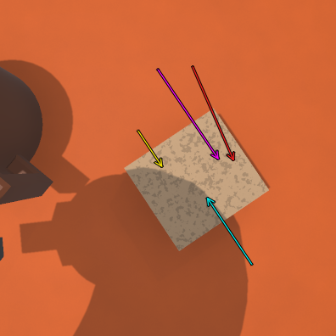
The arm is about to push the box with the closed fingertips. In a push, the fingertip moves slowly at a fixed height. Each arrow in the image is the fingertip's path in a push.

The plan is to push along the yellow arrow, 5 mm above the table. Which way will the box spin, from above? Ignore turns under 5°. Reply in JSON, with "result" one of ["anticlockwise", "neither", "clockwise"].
{"result": "anticlockwise"}
